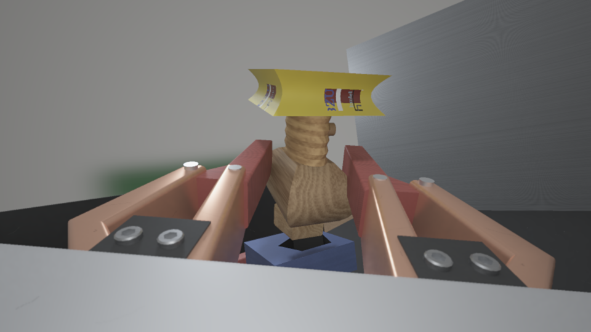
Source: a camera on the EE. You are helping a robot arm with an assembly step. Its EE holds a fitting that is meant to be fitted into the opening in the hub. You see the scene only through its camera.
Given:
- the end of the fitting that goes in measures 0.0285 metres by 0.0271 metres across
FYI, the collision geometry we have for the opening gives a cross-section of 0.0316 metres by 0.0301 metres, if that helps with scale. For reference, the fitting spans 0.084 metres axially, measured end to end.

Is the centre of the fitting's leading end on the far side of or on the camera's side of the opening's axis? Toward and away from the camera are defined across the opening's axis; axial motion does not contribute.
camera's side

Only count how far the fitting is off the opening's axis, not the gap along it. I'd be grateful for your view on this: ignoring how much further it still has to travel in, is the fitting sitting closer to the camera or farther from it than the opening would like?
closer

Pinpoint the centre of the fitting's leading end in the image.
(299,226)

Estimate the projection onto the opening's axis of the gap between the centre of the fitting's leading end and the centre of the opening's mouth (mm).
11

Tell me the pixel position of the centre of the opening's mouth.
(305,241)

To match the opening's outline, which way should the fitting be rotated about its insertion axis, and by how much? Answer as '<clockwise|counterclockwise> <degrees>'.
counterclockwise 10

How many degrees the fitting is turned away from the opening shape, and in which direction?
10° clockwise

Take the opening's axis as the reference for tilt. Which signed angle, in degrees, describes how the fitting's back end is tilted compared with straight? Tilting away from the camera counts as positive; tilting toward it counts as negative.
-19°

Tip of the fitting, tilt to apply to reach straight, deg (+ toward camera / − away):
19°

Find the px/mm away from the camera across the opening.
0.5

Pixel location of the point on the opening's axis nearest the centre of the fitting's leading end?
(303,223)

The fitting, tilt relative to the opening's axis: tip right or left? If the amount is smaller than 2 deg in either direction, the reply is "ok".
left

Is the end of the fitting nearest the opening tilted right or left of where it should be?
left

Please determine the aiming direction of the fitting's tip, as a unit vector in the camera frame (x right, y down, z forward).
[-0.05, 0.94, 0.33]
